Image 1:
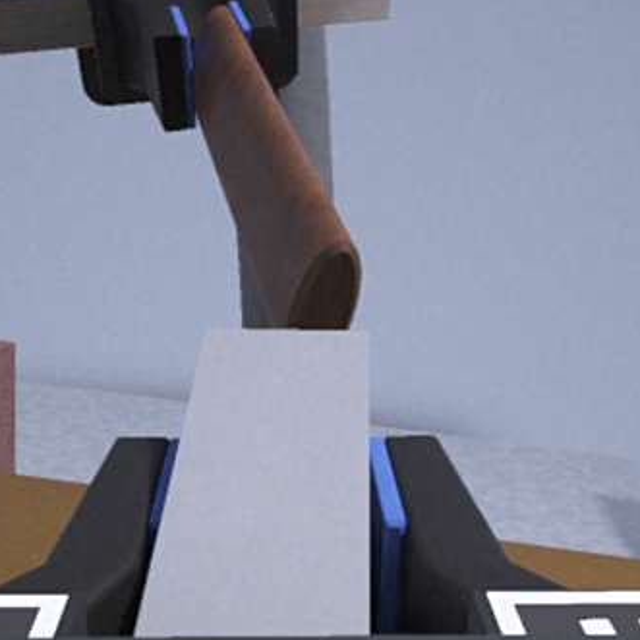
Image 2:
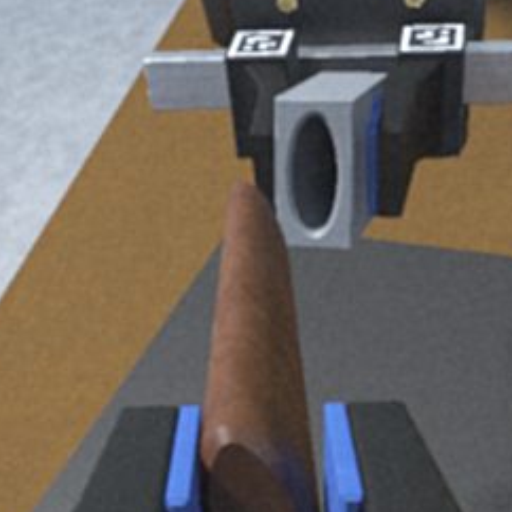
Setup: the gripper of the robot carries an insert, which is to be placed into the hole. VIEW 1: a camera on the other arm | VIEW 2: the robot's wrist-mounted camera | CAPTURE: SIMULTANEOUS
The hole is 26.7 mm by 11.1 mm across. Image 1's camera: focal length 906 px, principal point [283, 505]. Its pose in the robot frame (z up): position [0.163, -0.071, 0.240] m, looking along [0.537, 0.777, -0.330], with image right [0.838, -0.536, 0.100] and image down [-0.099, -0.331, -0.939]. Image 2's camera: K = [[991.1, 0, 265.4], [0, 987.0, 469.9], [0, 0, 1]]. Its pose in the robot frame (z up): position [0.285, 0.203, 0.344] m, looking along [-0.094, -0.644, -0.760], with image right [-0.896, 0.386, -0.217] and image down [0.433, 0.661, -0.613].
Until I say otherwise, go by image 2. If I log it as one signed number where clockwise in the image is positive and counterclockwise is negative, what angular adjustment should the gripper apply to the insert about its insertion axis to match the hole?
16°
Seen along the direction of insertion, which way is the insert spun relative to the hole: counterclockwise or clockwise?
It's spun counterclockwise.
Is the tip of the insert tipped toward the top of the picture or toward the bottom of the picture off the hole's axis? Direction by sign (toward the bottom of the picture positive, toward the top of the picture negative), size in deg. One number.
1
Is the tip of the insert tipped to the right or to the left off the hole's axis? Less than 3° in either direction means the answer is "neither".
Left
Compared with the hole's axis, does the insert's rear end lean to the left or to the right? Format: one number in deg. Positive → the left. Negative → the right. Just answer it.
-16
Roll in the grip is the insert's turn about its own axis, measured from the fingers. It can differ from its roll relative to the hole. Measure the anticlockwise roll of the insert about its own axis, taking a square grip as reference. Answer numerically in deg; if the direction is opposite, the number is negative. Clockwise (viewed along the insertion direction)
16
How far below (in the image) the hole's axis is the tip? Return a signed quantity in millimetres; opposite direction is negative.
6
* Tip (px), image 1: [323, 319]
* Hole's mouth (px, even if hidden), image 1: [290, 444]
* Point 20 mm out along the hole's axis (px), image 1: [299, 351]
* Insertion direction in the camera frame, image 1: [-0.07, 0.69, -0.72]
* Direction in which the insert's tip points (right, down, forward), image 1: [0.21, 0.69, -0.70]
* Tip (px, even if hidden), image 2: [259, 244]
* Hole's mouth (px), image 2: [313, 176]
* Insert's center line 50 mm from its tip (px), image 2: [260, 325]
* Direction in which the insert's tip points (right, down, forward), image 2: [-0.01, -0.45, 0.89]
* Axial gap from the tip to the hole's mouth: 38 mm
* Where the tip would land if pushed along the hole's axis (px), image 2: [302, 202]
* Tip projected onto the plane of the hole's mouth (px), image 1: [312, 481]
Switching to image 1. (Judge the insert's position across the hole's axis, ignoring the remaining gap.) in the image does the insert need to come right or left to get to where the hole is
left
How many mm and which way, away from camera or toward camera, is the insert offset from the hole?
6 mm away from the camera.
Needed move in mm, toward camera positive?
6 mm
